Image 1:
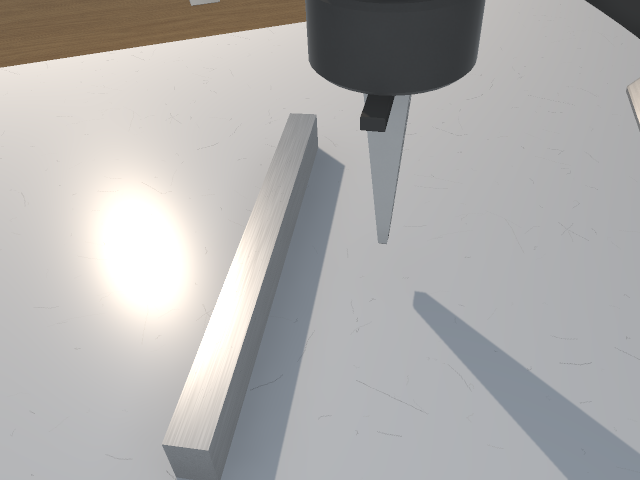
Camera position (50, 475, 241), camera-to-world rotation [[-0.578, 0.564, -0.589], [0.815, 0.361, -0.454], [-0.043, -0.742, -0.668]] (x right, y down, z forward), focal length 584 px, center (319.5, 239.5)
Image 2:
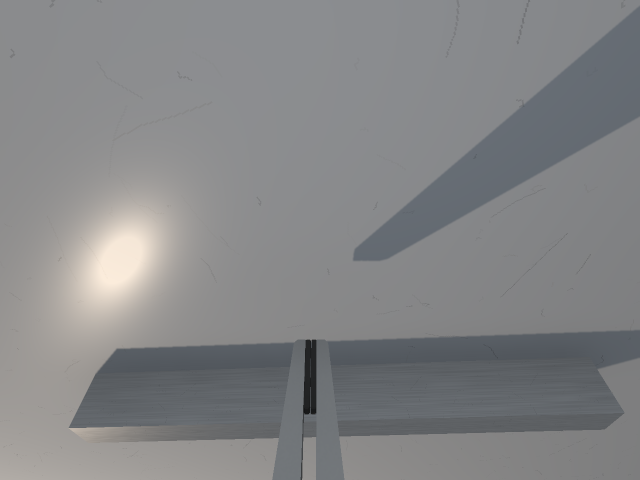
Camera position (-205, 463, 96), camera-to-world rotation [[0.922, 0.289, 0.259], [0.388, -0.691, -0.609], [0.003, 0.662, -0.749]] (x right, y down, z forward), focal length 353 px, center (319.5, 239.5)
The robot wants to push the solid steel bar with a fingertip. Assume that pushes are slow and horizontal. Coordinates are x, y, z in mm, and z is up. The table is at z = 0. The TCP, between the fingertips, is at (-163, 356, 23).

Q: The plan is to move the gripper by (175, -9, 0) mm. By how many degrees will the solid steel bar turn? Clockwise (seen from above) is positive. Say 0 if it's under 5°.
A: 8
